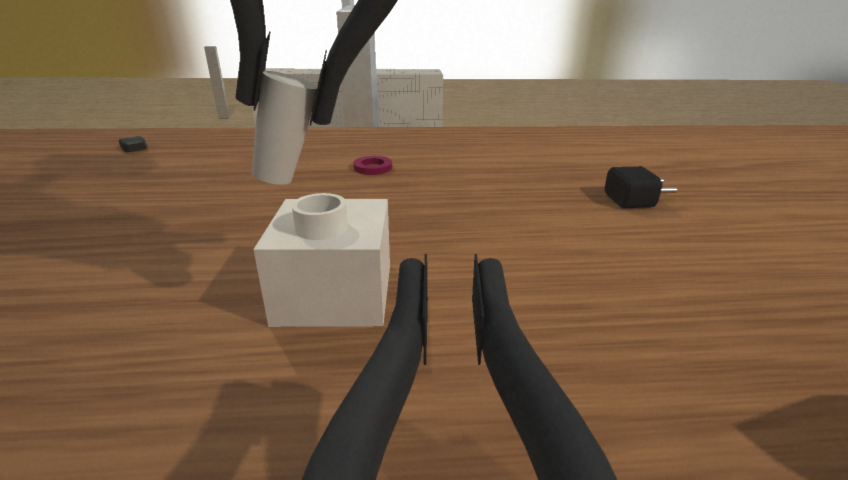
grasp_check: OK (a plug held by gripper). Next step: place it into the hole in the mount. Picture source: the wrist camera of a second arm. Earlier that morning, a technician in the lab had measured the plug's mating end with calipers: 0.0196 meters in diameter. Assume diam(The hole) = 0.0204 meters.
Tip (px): (271, 176)
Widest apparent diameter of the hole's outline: 44 px
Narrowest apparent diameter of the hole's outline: 17 px
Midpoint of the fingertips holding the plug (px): (285, 108)
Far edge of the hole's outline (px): (317, 195)
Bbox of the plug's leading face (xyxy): [251, 168, 291, 184]
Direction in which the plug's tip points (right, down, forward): [-0.31, 0.87, 0.38]
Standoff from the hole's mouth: 21.0 mm
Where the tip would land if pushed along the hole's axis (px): (279, 221)

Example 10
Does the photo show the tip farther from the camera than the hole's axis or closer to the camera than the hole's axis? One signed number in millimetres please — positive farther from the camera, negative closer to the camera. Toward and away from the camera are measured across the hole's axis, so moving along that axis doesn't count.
-14.6

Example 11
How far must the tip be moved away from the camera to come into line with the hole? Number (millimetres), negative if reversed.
14.6

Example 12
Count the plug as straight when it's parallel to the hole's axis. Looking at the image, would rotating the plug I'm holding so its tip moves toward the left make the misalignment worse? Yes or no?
Yes

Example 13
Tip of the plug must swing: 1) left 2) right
2
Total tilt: 18°
